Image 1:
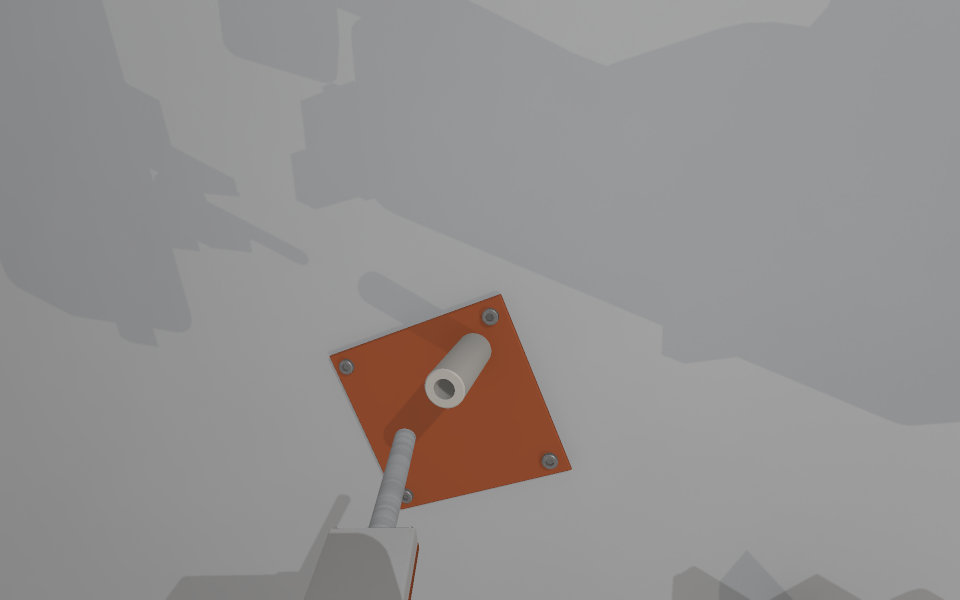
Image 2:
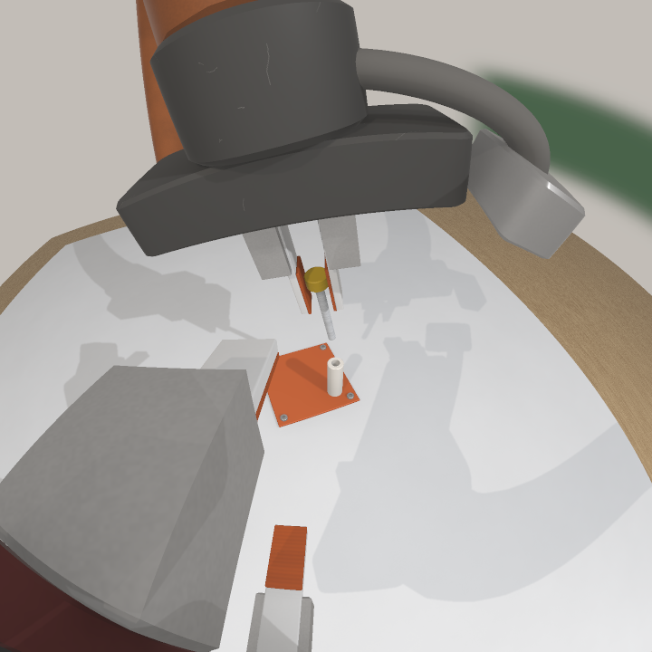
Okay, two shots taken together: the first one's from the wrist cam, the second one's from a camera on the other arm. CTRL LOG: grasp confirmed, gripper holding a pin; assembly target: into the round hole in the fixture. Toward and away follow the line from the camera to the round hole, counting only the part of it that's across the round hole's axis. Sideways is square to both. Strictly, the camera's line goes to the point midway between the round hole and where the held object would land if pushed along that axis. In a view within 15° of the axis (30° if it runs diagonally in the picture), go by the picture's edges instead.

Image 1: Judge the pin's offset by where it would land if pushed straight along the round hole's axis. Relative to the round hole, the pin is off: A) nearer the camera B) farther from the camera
B

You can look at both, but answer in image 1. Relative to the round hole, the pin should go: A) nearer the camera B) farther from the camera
A

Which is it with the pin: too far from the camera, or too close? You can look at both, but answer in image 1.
Too far from the camera, 3.7 mm.

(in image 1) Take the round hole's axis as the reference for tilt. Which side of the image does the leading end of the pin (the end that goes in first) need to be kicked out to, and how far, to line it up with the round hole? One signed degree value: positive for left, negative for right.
-15°

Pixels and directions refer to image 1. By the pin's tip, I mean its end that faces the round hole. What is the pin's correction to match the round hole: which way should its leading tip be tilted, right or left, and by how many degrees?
Right, 15 degrees

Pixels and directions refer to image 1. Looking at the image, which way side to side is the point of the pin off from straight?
Left
